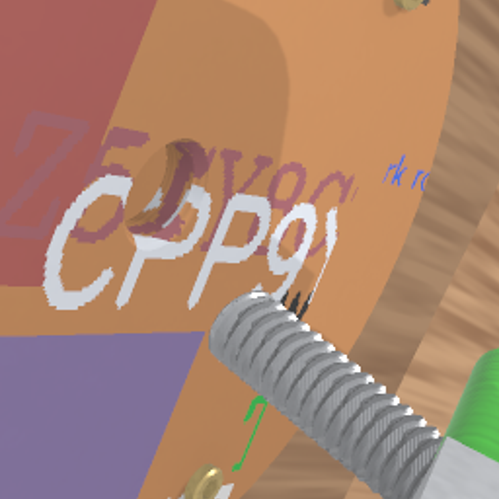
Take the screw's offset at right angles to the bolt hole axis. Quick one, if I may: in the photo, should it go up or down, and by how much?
Up, 5.8 mm
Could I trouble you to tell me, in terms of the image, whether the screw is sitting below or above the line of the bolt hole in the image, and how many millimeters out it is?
Below, 5.8 mm
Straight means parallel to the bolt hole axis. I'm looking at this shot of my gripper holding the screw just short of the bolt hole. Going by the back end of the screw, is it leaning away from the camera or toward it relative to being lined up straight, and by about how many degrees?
Toward the camera, 7°
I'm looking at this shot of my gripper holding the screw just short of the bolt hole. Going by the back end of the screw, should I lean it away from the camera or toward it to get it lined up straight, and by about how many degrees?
Away from the camera, 7°
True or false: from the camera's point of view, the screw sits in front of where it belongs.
True
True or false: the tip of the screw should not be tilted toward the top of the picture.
True
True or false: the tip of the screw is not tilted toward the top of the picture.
False
